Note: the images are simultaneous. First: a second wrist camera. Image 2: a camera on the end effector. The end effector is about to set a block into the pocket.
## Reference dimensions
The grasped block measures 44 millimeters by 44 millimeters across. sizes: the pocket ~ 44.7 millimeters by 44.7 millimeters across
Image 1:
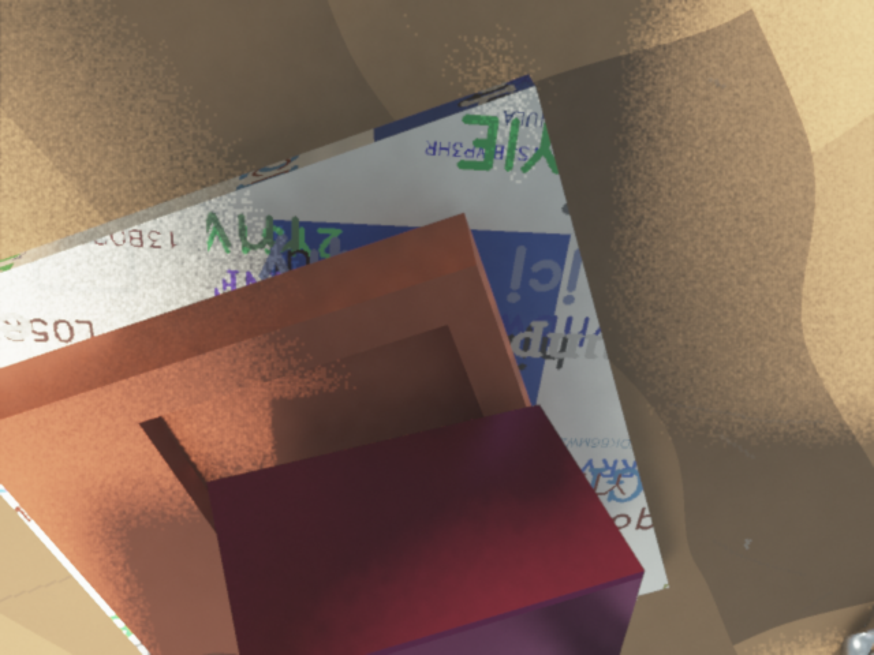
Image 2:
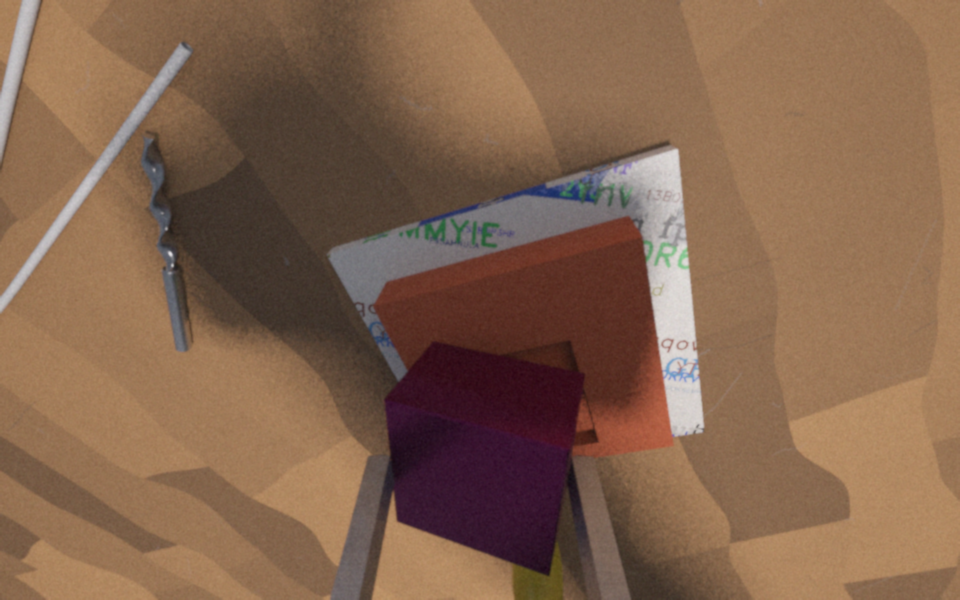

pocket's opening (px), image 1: [350, 487]
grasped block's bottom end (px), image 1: [383, 545]
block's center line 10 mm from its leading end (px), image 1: [404, 602]
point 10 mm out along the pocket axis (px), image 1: [350, 538]
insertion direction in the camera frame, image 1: [-0.07, -0.56, 0.82]
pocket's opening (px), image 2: [516, 408]
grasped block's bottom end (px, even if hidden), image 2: [502, 416]
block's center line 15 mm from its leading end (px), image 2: [486, 452]
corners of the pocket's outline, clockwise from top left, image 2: [426, 370], [570, 339], [599, 442], [473, 462]
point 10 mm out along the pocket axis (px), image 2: [516, 432]
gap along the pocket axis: 0.0077 m
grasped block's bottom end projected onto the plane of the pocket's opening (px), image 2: [503, 397]
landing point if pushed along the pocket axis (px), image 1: [381, 506]
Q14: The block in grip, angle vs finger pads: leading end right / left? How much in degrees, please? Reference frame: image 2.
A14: 19° right
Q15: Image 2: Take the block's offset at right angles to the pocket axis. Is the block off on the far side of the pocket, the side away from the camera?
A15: No
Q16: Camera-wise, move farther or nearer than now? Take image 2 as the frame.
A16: Farther
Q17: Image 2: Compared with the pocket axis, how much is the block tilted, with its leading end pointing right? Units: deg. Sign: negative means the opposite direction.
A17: +15
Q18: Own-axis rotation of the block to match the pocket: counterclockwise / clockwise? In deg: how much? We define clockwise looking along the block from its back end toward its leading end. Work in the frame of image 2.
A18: 19° counterclockwise
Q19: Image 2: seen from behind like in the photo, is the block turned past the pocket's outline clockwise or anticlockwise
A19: clockwise
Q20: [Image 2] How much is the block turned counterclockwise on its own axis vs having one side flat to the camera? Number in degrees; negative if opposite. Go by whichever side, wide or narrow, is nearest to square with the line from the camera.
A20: +15
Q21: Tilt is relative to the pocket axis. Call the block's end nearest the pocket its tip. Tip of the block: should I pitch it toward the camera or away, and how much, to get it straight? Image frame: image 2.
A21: Toward, 6°
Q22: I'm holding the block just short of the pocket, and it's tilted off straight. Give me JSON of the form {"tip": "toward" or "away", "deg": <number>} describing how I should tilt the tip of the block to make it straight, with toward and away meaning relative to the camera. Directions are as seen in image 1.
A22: {"tip": "away", "deg": 5}
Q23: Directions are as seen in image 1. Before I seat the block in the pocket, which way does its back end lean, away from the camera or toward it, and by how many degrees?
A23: Away from the camera, by 5 degrees.
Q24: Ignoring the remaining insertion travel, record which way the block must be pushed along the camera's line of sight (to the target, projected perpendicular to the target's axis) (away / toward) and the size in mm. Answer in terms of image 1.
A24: Toward, 4.1 mm
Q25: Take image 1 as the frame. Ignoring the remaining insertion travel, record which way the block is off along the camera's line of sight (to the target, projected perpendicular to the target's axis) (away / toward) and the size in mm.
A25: Away, 4.1 mm
